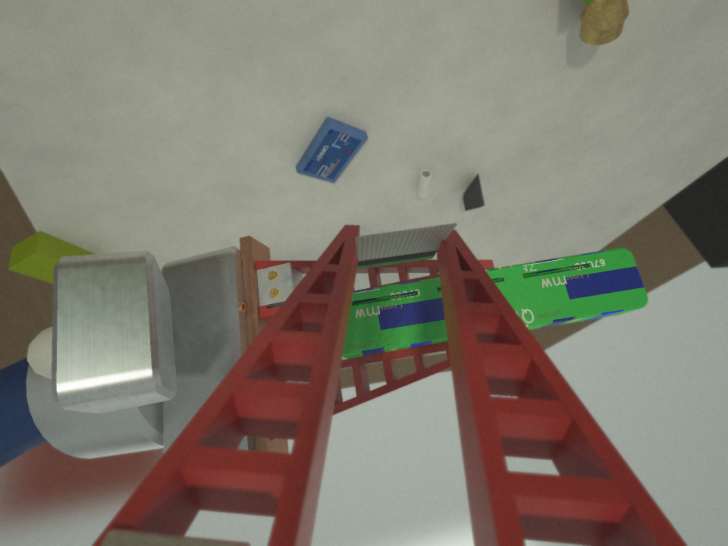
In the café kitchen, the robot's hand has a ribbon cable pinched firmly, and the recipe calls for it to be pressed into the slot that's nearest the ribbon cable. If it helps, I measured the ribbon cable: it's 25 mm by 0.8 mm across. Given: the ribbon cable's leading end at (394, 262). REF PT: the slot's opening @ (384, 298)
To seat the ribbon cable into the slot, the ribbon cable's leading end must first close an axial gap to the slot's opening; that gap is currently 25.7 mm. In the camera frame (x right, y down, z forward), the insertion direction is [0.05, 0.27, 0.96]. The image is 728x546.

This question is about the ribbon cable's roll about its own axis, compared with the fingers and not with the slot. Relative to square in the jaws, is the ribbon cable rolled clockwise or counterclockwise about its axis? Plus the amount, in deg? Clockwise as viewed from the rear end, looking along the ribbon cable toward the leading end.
12° counterclockwise
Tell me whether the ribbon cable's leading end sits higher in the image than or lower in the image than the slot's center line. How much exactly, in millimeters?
6.3 mm higher
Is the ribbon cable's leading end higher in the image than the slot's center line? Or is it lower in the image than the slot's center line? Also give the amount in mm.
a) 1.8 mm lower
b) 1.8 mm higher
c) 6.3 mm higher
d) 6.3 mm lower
c
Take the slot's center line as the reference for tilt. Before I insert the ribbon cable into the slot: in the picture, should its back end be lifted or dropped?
Lifted
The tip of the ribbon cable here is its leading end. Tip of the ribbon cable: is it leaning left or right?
Left.
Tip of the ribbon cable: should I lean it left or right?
Right.
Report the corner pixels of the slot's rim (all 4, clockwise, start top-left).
(351, 301), (417, 290), (418, 294), (352, 305)
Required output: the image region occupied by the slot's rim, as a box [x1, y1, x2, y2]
[351, 290, 418, 305]
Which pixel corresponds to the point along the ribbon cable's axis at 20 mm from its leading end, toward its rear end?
(400, 245)
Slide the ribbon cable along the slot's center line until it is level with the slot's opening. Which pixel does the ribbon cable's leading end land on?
(392, 282)
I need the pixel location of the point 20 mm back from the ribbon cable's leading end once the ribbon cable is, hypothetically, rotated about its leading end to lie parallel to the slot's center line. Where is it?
(396, 241)
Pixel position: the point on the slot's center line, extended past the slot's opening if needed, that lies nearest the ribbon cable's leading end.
(385, 281)
